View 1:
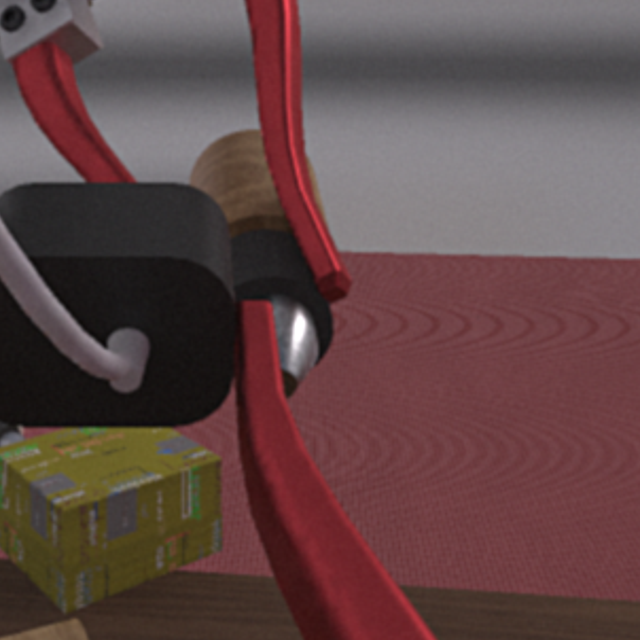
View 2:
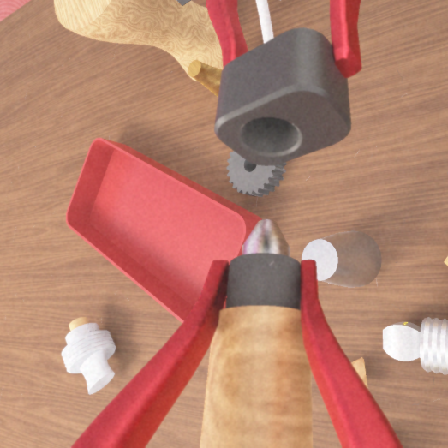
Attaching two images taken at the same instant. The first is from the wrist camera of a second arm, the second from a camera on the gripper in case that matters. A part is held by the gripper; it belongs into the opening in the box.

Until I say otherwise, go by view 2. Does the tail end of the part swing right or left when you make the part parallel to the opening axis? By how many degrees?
0°

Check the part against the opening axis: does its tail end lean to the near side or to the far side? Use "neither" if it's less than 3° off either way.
neither

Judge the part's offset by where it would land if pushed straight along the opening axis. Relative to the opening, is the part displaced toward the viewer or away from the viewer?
Away from the viewer
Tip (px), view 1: [276, 385]
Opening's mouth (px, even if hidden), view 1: [136, 259]
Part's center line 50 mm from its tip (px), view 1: [256, 221]
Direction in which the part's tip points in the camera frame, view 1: [0.00, 0.43, -0.90]
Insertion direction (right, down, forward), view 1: [0.00, 0.42, -0.91]
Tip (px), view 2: [267, 223]
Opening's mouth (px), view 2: [269, 138]
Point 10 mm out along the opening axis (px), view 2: [268, 171]
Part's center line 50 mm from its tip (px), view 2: [258, 403]
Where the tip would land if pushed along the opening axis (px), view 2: [268, 201]
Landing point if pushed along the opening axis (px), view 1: [281, 421]

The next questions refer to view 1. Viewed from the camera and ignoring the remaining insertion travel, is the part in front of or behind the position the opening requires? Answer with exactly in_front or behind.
behind

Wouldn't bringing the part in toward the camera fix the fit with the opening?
Yes
